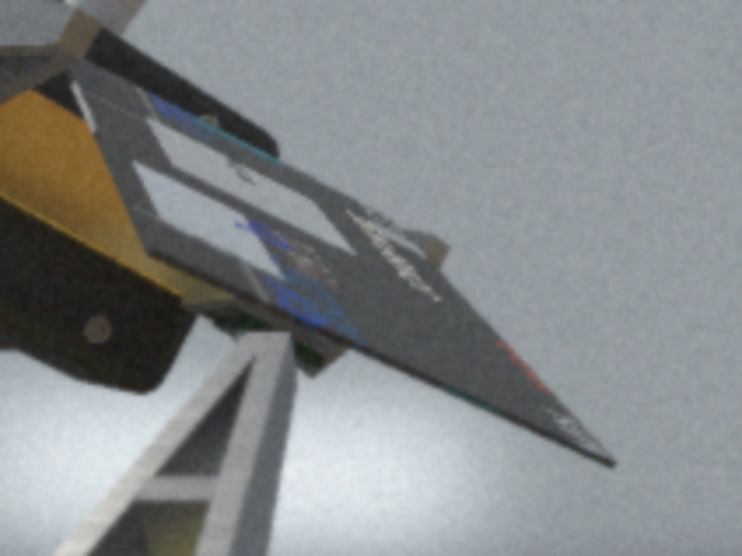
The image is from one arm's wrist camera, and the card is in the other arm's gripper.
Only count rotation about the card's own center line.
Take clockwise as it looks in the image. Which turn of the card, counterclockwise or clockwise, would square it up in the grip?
clockwise

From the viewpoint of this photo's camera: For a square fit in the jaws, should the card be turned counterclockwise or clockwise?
clockwise

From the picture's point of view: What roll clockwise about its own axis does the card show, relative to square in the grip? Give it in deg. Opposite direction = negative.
-5

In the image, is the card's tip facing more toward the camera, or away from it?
toward

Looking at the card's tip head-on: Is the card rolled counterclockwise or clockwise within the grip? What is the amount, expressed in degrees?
5° counterclockwise
